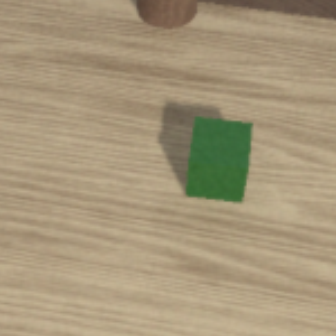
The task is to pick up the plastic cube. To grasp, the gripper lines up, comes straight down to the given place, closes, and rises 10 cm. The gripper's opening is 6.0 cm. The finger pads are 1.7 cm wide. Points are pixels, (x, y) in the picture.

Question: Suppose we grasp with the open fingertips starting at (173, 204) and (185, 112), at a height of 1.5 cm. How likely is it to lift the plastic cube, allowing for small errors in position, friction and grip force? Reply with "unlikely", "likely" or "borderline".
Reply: borderline
